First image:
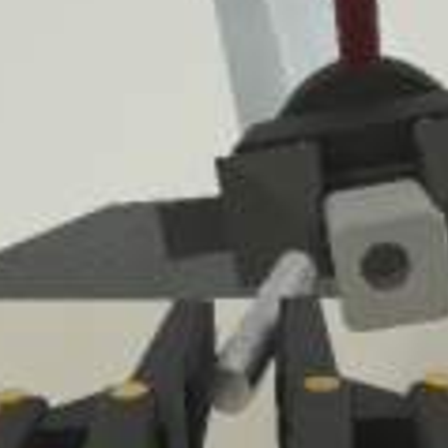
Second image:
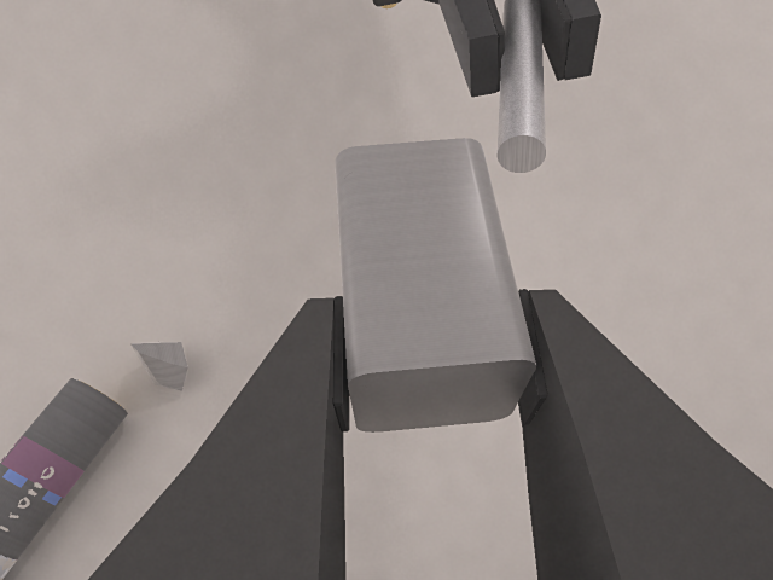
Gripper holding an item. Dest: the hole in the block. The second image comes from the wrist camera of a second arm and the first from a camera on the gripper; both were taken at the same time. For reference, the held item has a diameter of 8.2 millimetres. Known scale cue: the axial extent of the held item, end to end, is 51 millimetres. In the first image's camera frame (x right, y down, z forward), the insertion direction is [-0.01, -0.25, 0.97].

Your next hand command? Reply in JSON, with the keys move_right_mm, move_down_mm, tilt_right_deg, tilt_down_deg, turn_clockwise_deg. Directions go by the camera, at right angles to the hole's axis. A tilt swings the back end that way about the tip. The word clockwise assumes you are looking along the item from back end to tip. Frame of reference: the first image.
{"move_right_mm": 18.5, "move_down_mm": -0.1, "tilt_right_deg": 12, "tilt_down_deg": -8, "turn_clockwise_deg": 0}
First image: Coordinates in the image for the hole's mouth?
(385, 267)
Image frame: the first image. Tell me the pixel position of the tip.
(296, 270)
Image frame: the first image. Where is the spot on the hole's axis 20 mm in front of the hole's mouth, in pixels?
(395, 294)
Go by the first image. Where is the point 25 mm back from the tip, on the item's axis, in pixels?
(267, 321)
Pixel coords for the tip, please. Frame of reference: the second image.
(521, 154)
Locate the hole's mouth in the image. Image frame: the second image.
(416, 183)
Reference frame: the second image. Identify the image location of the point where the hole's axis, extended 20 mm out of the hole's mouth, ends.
(404, 104)
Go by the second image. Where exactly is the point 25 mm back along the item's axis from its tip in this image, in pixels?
(521, 71)
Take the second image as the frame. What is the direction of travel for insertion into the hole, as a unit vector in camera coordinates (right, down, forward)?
[0.09, 0.85, -0.52]
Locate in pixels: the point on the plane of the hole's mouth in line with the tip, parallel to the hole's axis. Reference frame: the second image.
(523, 162)
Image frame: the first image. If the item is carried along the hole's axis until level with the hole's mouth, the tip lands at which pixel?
(296, 268)
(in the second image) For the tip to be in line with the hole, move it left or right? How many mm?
18.4 mm left
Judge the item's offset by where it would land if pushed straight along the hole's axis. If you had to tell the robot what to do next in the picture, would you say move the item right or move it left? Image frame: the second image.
I'd say move it left.
